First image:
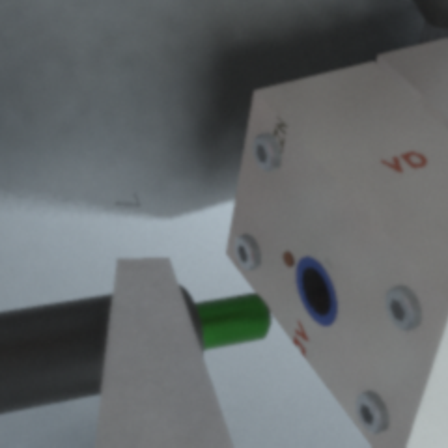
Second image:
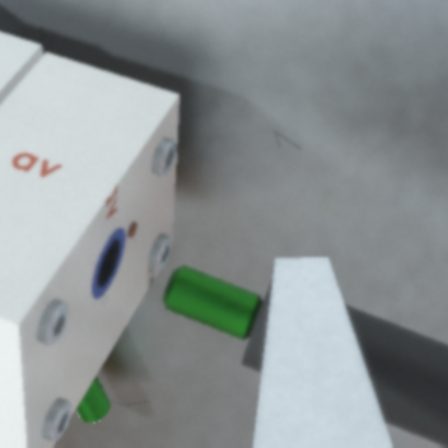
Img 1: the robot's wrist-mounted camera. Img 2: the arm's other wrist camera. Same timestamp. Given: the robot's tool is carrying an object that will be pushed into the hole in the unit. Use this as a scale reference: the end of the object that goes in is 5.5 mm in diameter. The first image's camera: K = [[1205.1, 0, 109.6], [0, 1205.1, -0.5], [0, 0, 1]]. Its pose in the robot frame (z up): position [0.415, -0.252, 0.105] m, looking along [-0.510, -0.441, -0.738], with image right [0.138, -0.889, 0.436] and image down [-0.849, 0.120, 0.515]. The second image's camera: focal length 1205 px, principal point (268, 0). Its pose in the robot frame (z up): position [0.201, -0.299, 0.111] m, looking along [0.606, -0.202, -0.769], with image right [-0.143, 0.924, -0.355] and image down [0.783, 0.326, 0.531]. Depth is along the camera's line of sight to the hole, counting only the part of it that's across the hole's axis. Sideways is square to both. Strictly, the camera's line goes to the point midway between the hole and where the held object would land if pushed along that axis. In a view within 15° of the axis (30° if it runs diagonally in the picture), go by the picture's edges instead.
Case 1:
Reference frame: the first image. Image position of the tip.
(262, 315)

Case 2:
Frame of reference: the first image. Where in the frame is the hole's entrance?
(316, 291)

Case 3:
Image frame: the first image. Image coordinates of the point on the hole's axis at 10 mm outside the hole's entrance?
(246, 314)

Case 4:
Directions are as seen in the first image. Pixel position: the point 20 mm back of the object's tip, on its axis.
(110, 342)

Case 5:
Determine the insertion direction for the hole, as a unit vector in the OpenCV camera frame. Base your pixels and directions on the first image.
[0.90, -0.18, 0.41]

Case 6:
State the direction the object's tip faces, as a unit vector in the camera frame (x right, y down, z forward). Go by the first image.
[0.90, -0.04, 0.43]

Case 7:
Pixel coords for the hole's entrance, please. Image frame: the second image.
(108, 263)

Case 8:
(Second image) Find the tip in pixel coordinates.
(168, 284)

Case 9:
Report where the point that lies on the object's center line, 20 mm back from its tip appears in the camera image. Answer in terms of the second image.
(332, 349)

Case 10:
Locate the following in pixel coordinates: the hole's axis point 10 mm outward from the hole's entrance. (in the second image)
(186, 291)

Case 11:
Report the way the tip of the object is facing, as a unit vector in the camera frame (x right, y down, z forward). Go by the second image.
[-0.93, -0.34, 0.12]

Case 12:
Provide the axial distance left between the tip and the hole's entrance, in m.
0.0079

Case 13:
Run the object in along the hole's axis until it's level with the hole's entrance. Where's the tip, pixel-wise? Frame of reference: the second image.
(107, 262)

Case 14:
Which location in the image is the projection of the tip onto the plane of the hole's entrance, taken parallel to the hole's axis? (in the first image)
(317, 296)

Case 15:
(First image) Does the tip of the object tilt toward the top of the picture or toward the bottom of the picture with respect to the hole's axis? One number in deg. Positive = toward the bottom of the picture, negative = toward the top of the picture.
+7

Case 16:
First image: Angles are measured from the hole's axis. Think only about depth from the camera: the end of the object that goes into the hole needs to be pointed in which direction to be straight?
Toward the camera

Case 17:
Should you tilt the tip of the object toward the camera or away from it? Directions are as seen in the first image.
toward
